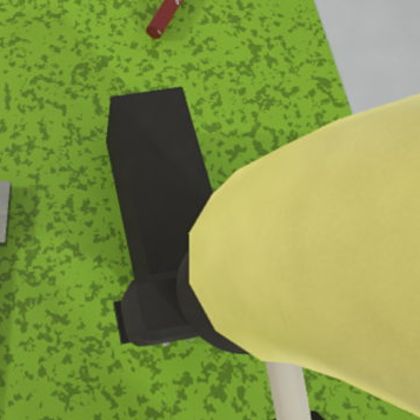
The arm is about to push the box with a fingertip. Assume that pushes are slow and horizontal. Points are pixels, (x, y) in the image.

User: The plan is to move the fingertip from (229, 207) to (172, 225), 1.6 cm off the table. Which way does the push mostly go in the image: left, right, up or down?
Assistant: left

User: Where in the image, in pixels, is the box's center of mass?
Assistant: (160, 197)

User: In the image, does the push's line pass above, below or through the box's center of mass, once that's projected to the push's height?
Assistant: Below it

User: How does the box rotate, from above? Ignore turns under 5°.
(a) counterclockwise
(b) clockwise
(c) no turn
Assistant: b
